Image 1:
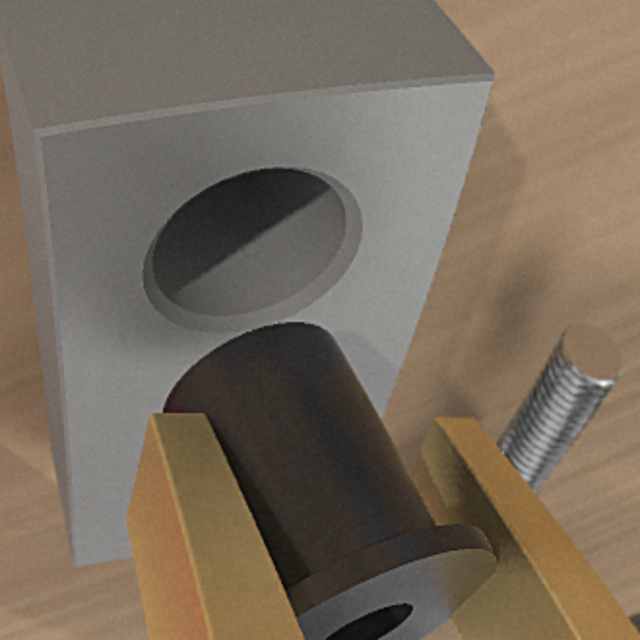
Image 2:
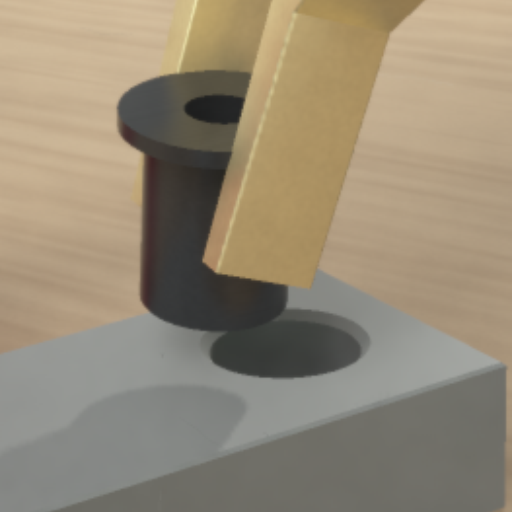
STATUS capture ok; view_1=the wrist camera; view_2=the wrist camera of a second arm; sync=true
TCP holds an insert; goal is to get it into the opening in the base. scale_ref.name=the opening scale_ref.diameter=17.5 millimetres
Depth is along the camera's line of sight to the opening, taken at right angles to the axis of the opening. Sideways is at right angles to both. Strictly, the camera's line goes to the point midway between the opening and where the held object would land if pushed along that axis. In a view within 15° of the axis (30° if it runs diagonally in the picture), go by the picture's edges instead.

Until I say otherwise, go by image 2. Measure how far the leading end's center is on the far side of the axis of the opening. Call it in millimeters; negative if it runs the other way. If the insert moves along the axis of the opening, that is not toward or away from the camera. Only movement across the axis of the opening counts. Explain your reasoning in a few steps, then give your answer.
Image 2: leading end at [213, 295], opening at [284, 342]
Image 1: leading end at [252, 390], opening at [255, 256]
Let g be the gap along the axis, d the offset away from image 2's camera, and s the offset to the right in image 2
s ≈ -7.9 mm
In image 2 it looks 5.5 mm out along the axis: 0.91 g + 0.41 d + 0.01 s = 5.5
In image 1 it looks 10.2 mm out along the axis: 0.78 g - 0.51 d - 0.37 s = 10.2
Solving: g = 7.4 mm, d = -2.9 mm
Answer: -2.9

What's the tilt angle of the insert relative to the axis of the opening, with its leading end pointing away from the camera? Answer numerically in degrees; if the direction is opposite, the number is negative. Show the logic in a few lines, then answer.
If it were straight, the insert would be seen about 67° from end-on
It's seen about 62° from end-on
Its tail end leans 67 - 62 = 5° towards the camera, so its leading end points away from the camera
Answer: 5

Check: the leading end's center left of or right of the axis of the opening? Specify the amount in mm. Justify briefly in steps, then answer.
Leading end at [213, 295], opening at [284, 342]
Gap along the axis ≈ 7.4 mm
Pushed straight in, it lands at [215, 354]
Its miss has a component of 69.1 px left
Scale that way ≈ 8.7 px/mm
Offset = 69.1 / 8.7 = 7.9 mm
Answer: 7.9 mm left
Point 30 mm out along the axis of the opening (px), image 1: [378, 587]
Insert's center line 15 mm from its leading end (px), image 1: [324, 540]
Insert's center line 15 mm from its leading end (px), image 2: [218, 176]
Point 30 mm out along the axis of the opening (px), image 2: [277, 95]
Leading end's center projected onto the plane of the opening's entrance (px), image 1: [228, 323]

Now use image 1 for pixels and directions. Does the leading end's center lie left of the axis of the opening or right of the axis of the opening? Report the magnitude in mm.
4.4 mm left
